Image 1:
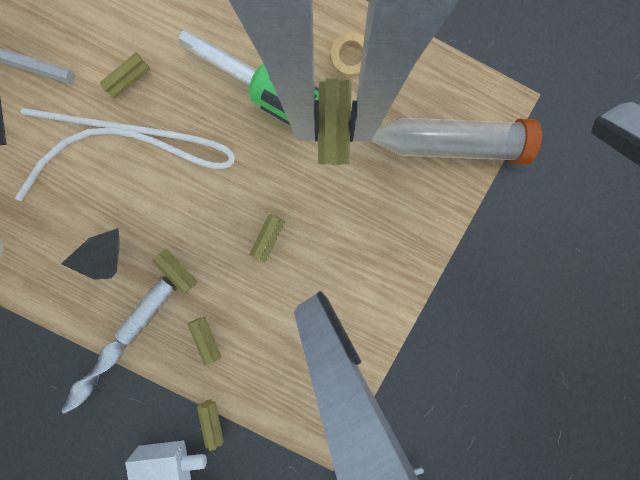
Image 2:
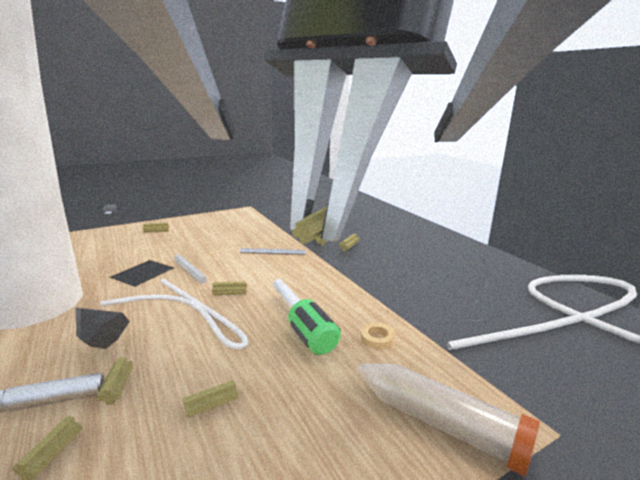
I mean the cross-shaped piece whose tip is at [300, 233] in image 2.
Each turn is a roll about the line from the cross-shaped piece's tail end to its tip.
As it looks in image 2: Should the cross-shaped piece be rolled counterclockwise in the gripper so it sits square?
No

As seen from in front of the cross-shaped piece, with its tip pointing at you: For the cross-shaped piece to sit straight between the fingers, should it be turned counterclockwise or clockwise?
Clockwise

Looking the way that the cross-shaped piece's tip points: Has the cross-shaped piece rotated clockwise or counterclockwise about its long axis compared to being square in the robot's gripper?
Clockwise
